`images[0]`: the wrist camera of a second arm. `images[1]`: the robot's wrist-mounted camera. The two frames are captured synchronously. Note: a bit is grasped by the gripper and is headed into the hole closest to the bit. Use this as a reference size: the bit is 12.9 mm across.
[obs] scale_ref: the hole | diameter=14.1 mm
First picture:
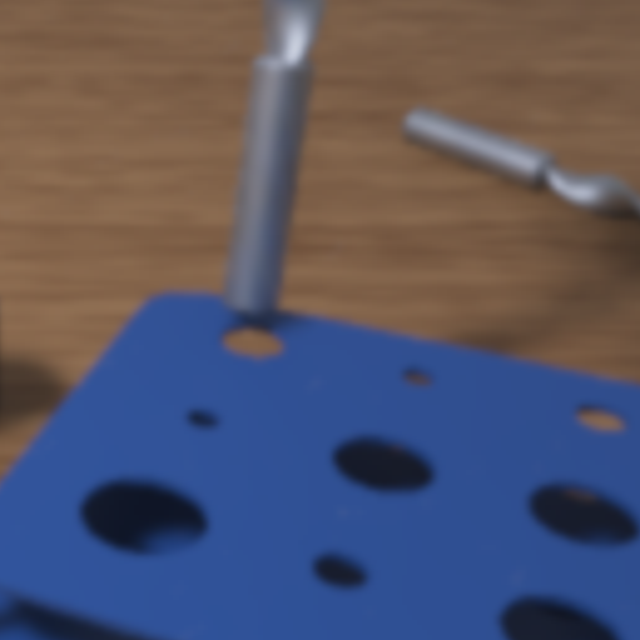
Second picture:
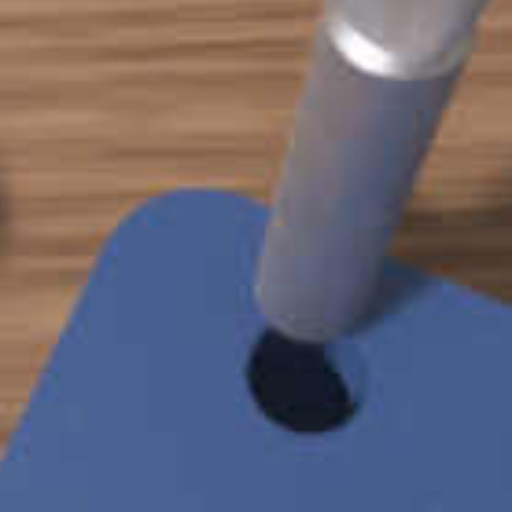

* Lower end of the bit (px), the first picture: (249, 308)
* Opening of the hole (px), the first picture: (253, 339)
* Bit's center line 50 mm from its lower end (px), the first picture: (281, 85)
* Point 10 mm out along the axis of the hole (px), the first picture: (259, 300)
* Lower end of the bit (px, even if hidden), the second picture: (308, 296)
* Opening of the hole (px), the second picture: (309, 373)
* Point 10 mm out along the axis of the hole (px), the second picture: (319, 353)
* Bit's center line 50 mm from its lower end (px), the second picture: (391, 45)
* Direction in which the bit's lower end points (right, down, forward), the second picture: [-0.05, 0.51, 0.86]
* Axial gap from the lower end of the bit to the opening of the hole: 3 mm
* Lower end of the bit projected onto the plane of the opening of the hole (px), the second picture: (305, 303)
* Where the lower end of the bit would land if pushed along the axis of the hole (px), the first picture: (247, 321)
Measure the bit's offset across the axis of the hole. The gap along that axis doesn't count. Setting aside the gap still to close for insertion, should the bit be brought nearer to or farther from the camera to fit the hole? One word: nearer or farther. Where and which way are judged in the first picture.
nearer
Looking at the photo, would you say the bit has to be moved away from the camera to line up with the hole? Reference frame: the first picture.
No
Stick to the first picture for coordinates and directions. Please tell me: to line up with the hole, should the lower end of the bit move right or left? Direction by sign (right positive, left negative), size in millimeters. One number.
2
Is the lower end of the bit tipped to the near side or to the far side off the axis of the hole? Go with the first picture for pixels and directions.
Near side
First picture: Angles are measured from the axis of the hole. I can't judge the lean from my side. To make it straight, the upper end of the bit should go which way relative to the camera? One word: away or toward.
toward
